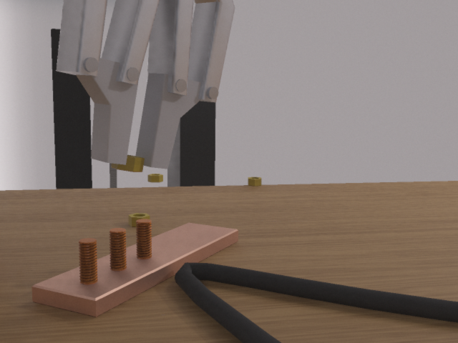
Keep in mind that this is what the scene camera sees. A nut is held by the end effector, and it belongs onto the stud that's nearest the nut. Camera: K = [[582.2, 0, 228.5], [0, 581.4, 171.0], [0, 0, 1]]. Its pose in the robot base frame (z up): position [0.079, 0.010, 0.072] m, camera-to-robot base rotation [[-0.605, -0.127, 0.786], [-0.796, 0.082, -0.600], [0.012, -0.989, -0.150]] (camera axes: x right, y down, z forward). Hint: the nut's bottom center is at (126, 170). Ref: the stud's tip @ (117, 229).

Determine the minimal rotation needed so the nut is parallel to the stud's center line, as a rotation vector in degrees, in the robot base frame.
[-10, 1, 0]
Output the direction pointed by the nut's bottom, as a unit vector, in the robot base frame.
[0.02, 0.18, -0.98]
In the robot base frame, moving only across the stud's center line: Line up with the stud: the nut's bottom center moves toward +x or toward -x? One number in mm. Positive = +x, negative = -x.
0.0
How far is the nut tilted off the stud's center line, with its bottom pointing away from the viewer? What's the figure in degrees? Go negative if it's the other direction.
-3.7
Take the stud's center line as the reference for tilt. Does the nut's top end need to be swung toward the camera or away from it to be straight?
The top end needs to be swung toward the camera.
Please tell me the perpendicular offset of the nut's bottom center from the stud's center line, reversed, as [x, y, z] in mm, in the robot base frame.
[0.0, 3.9, 0.0]
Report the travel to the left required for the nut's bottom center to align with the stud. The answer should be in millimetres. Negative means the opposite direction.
3.5
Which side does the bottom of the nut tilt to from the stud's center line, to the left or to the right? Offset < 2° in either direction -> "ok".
Left
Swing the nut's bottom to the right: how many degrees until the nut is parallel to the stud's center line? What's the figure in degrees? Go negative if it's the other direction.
9.5
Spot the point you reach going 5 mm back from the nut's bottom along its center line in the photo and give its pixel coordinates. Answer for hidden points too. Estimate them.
(128, 155)
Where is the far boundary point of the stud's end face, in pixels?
(117, 227)
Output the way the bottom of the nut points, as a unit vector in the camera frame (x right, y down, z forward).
[-0.16, 0.99, 0.06]
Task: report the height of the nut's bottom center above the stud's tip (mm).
21.0
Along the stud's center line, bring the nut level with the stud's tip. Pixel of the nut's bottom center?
(127, 228)
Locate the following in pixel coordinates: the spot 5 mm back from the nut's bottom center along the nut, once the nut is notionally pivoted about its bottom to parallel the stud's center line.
(126, 155)
